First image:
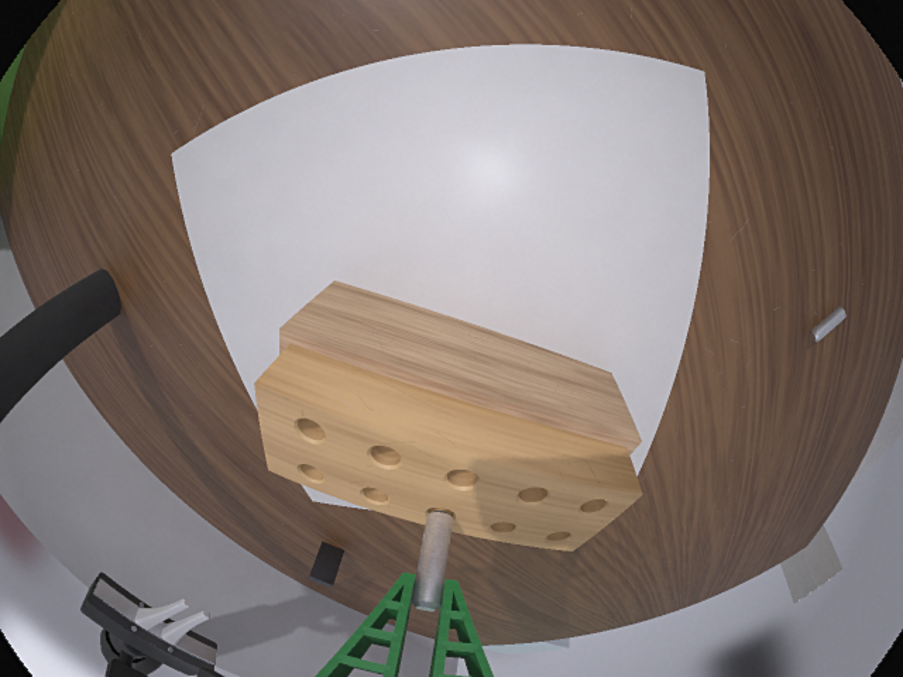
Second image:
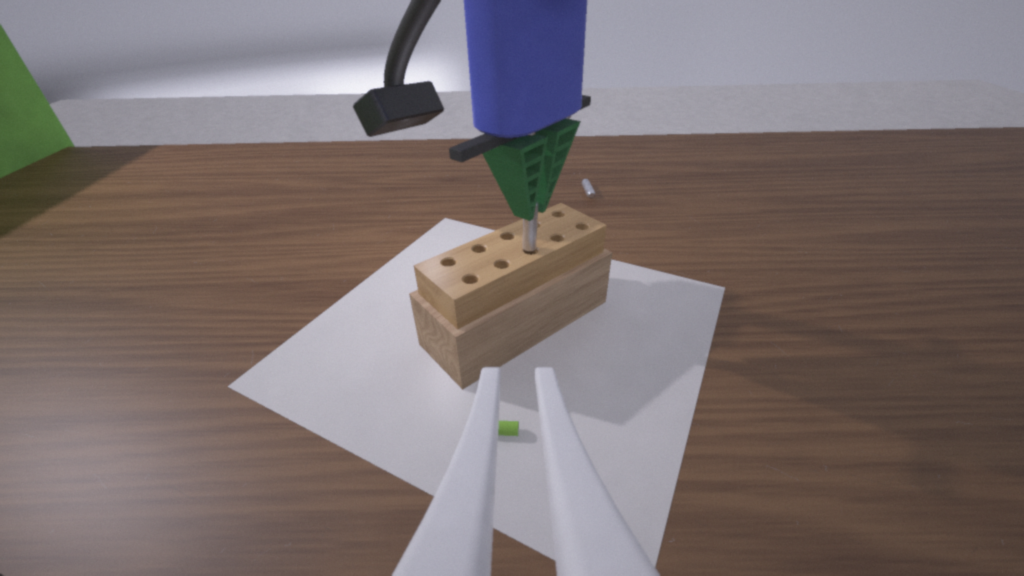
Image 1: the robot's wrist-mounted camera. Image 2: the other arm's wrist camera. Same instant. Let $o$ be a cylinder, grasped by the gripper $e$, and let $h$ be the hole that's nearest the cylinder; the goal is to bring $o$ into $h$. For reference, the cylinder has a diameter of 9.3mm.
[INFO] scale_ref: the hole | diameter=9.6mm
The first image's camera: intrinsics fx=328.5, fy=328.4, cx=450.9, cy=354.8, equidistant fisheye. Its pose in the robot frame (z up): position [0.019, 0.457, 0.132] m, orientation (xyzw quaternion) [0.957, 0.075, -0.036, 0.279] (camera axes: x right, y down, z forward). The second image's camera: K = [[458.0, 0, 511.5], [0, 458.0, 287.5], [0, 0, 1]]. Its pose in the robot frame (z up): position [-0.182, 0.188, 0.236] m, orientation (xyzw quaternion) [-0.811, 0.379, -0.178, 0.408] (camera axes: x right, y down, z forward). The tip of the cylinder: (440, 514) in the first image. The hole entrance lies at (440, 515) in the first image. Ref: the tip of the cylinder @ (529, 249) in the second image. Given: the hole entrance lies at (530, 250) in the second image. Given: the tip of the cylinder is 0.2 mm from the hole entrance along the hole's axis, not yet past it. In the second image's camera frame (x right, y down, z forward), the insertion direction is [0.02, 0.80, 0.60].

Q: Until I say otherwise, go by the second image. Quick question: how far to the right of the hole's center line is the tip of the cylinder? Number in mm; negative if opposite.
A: -1.0
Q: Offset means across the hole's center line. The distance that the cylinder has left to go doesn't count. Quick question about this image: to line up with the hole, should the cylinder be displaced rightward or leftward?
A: It should be displaced rightward.
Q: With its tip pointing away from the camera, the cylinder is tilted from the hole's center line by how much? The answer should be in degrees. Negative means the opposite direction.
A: 1
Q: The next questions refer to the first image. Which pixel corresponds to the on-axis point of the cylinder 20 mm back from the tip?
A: (432, 564)
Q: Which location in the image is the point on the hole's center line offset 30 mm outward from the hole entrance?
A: (428, 591)
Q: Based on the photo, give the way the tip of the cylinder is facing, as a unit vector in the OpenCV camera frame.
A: [0.11, -0.56, 0.82]
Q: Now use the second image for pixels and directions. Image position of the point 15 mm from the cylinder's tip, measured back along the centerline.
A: (530, 229)
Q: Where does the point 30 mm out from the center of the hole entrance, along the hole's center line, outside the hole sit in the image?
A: (531, 209)
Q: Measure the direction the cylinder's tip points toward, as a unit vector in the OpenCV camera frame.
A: [-0.01, 0.78, 0.62]
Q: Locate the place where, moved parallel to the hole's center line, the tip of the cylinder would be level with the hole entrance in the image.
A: (529, 249)
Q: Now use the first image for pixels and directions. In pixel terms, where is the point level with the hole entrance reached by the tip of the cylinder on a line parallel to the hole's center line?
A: (440, 513)
